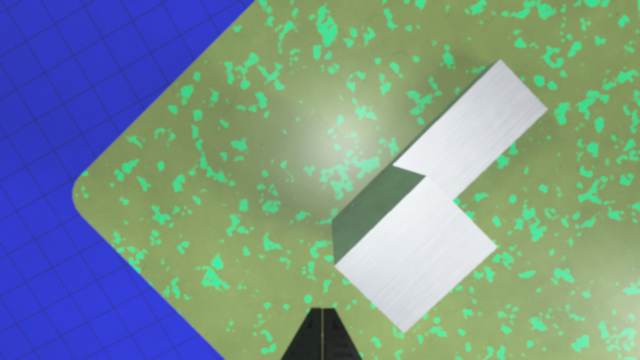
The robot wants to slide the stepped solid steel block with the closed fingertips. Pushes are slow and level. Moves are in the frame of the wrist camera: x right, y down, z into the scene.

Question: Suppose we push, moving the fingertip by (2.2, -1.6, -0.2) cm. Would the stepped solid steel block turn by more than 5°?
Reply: No
